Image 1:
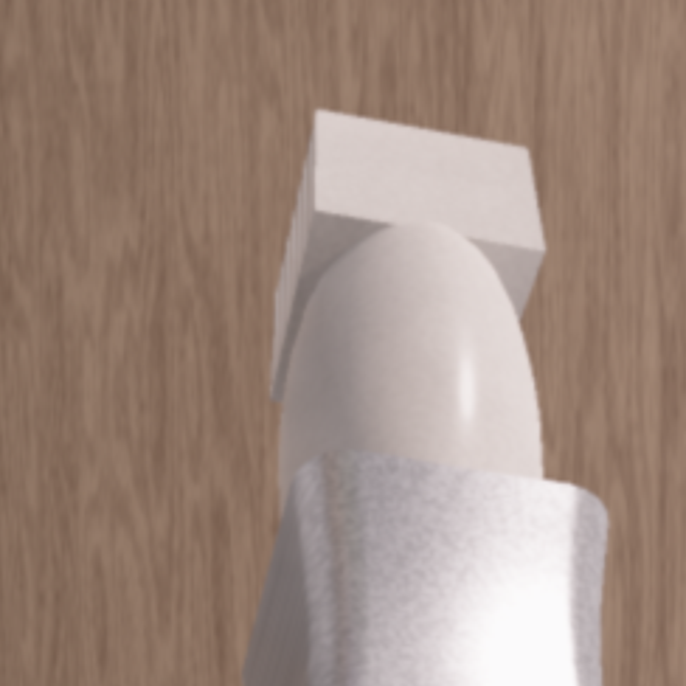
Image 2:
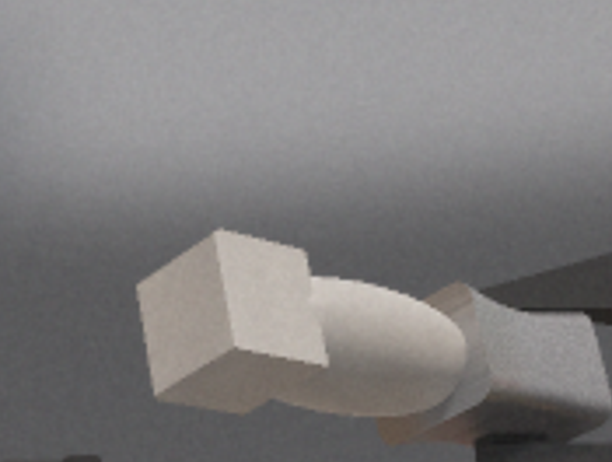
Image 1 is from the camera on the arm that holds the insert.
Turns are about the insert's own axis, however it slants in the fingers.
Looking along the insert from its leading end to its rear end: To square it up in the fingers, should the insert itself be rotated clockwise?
Yes

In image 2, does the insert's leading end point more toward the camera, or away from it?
Toward

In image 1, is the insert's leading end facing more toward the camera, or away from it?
Away

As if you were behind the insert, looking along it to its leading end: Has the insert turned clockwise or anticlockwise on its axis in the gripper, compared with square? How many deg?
Clockwise, 10.3°
